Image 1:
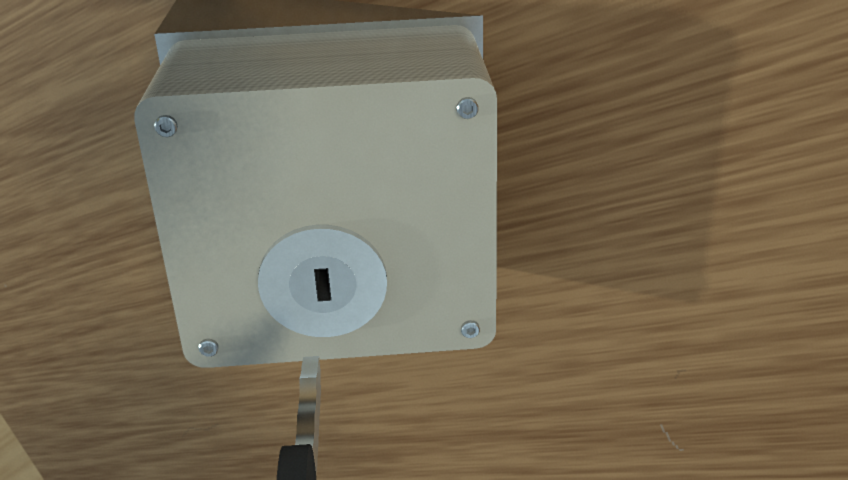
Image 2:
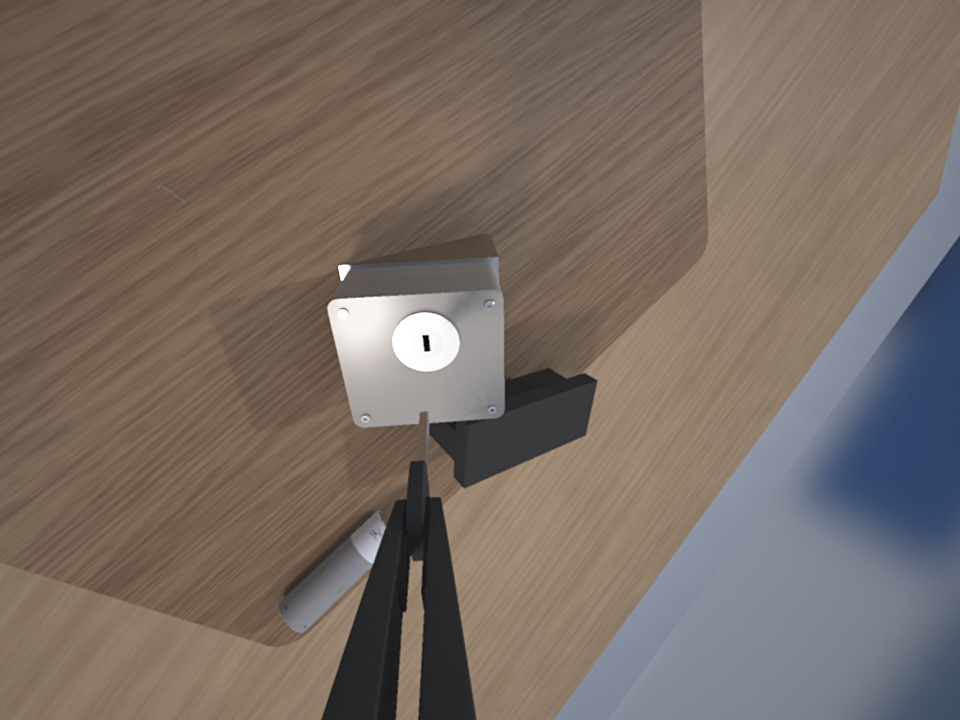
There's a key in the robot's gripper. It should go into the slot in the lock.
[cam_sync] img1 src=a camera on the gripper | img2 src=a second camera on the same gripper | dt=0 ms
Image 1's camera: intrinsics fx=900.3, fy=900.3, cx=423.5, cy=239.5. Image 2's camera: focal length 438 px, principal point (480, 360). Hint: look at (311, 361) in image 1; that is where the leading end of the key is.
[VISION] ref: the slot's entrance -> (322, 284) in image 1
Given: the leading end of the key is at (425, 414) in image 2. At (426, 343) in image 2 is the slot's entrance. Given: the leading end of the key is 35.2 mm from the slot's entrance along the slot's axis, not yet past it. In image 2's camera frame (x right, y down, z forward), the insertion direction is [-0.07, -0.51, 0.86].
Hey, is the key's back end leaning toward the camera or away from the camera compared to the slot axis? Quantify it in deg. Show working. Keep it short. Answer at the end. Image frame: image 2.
If it were straight, the key would be seen about 38° from end-on
It's seen about 39° from end-on
Its back end leans 39 - 38 = 1° away from the camera, so its tip points toward the camera
Answer: away, 1 degree

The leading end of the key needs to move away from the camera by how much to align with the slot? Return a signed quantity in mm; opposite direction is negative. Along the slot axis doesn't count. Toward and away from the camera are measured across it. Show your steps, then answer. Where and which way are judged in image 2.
Image 2: tip at (425, 414), slot at (426, 343)
Image 1: tip at (311, 361), slot at (322, 284)
Let g be the gap along the axis, d the offset away from image 2's camera, and s the offset to the right in image 2
s ≈ 1.3 mm
In image 2 it looks 23.6 mm out along the axis: 0.48 g + 0.88 d - 0.01 s = 23.6
In image 1 it looks 12.5 mm out along the axis: 0.54 g - 0.84 d - 0.02 s = 12.5
Solving: g = 35.1 mm, d = 7.7 mm
Answer: -7.7

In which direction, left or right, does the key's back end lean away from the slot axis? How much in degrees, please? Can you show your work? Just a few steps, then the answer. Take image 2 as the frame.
Tip at (425, 414)
30 mm back along its center line: (421, 484)
If it were straight, that would be at (420, 483)
The difference has a component of 0.2 px right
At about 3.71 px/mm, that's 0.2 / 3.71 = 0.1 mm
Its back end leans asin(0.1 / 30) = 0° that way
Answer: 0 degrees
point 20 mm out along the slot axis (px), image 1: (319, 344)
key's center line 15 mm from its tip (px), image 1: (307, 422)
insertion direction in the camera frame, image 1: [-0.07, -0.49, 0.87]
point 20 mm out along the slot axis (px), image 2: (424, 370)
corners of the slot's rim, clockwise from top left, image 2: (421, 334), (429, 334), (431, 351), (423, 352)
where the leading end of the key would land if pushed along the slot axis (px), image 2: (428, 360)
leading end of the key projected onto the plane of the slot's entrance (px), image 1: (318, 251)

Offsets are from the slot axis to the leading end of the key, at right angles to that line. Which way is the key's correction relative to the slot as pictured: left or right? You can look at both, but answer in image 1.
Right

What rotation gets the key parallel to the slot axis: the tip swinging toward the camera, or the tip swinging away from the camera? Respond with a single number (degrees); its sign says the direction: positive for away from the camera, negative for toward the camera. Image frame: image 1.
-1
